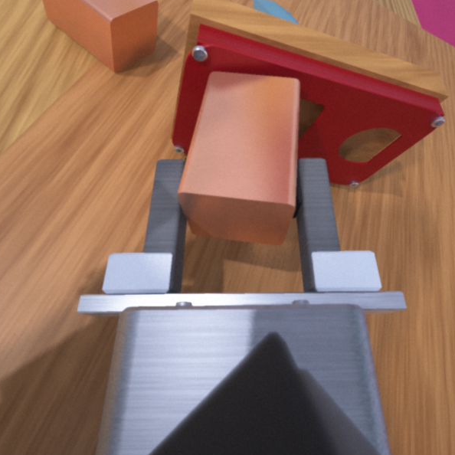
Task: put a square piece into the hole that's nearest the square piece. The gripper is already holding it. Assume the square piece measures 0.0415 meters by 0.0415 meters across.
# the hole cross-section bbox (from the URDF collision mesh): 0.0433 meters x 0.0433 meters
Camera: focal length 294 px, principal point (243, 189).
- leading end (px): (253, 109)
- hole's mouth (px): (272, 124)
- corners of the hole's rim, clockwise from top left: (247, 85), (327, 107), (290, 153), (224, 139)
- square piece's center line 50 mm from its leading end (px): (240, 195)
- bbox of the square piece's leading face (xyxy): [208, 70, 301, 139]
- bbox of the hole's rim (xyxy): [224, 85, 327, 153]
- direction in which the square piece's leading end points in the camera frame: [0.12, -0.86, 0.49]
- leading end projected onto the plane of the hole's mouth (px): (253, 103)
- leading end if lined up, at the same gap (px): (272, 130)
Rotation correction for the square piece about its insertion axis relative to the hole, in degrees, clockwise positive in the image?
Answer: +18
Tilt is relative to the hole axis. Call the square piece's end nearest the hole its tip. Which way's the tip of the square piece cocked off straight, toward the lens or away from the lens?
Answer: Away
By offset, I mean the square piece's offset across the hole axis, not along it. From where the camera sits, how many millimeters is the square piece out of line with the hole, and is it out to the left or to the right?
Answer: 10 mm, to the left
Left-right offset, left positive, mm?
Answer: 10 mm
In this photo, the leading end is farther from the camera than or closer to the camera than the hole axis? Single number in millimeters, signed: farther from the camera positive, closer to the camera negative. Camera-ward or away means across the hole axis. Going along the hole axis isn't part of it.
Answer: -16
